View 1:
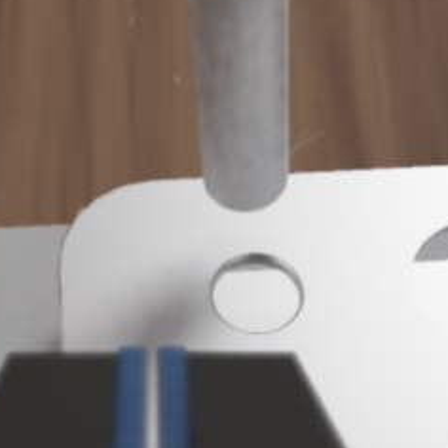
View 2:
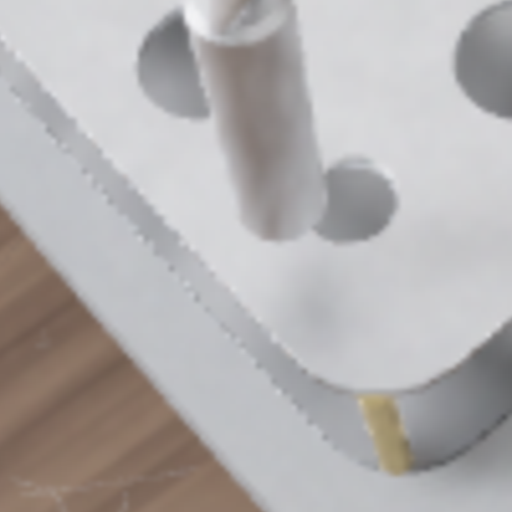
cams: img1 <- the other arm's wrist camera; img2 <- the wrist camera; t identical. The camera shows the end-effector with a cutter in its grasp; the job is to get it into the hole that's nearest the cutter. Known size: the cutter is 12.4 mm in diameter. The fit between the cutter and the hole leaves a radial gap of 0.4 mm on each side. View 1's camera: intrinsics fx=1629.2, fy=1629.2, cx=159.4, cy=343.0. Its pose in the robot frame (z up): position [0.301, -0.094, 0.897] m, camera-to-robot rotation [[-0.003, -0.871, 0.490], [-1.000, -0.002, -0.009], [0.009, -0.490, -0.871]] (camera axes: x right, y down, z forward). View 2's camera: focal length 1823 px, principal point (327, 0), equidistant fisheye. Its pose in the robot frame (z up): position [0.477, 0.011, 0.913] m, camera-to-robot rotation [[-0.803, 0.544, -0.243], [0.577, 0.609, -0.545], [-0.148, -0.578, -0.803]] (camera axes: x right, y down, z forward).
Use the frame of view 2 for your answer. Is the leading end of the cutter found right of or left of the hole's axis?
left
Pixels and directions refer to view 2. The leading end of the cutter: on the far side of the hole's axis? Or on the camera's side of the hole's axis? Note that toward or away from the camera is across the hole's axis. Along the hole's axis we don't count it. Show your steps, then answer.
View 2: leading end at (281, 204), hole at (350, 199)
View 1: leading end at (245, 180), hole at (256, 292)
Let g be the gap along the axis, d the offset away from view 2's camera, and s the offset to the right in view 2
s ≈ -9.3 mm
In view 2 it looks 1.8 mm out along the axis: 0.51 g + 0.86 d + 0.03 s = 1.8
In view 1 it looks 16.0 mm out along the axis: 0.52 g - 0.19 d - 0.83 s = 16.0
Solving: g = 13.8 mm, d = -5.8 mm
Final answer: camera's side
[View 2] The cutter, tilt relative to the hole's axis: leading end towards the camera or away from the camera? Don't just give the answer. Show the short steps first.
If it were straight, the cutter would be seen about 31° from end-on
It's seen about 27° from end-on
Its back end leans 31 - 27 = 4° towards the camera, so its leading end points away from the camera
Final answer: away
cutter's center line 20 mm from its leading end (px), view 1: (242, 99)
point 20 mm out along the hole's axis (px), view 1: (265, 218)
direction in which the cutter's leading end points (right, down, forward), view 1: [0.07, 0.46, 0.89]
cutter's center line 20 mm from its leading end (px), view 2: (266, 132)
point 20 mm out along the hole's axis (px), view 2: (329, 126)
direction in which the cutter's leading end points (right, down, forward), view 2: [0.07, 0.55, 0.83]
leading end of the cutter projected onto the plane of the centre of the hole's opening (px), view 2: (298, 252)
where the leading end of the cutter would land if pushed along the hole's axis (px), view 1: (240, 233)
